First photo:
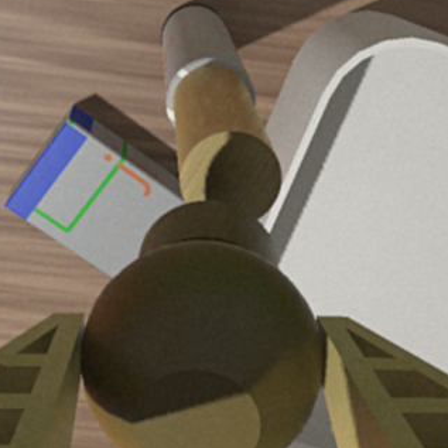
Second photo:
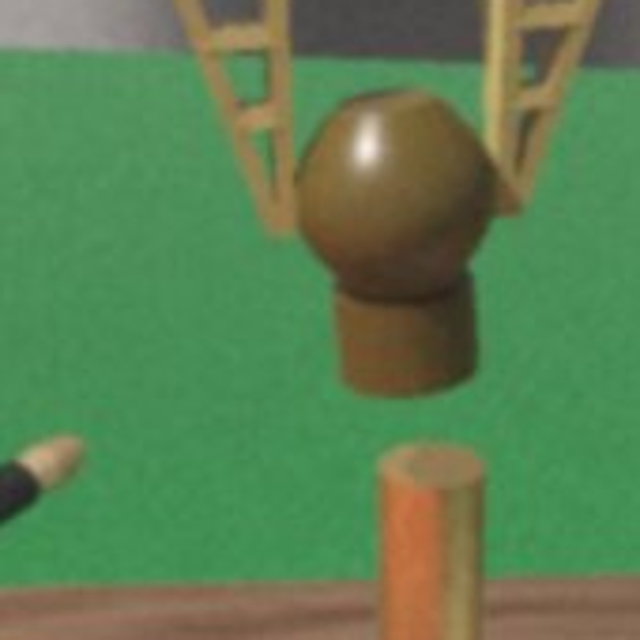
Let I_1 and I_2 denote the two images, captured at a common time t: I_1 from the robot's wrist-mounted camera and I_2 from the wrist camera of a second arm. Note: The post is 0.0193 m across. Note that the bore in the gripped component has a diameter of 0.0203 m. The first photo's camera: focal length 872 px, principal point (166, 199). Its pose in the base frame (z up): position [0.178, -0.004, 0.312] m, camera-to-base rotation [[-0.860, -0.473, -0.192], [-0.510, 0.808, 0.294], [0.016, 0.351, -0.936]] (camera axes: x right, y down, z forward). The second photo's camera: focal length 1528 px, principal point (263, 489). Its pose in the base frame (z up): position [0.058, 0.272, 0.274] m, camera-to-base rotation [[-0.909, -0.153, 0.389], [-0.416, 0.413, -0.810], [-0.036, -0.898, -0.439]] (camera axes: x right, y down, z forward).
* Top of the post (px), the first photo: (231, 180)
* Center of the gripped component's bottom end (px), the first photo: (207, 265)
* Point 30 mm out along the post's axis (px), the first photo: (247, 244)
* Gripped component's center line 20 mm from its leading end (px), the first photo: (203, 322)
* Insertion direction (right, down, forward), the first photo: [-0.02, -0.35, 0.94]
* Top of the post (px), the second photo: (432, 464)
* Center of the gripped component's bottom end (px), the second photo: (410, 370)
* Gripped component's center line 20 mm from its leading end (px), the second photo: (400, 257)
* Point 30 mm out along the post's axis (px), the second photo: (434, 305)
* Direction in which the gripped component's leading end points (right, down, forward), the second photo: [0.13, 0.89, 0.44]
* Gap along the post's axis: 21.5 mm
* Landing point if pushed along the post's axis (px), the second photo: (409, 485)
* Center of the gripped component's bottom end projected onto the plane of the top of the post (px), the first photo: (201, 217)

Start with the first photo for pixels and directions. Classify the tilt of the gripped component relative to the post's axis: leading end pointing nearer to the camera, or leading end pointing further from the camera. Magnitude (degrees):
1 degree further

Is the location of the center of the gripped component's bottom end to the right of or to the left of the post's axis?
Left

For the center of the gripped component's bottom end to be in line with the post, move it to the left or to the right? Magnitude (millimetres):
7.0 mm right

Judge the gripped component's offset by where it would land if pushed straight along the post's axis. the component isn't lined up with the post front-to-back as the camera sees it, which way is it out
back, away from the camera

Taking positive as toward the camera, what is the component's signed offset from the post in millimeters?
-6.3 mm
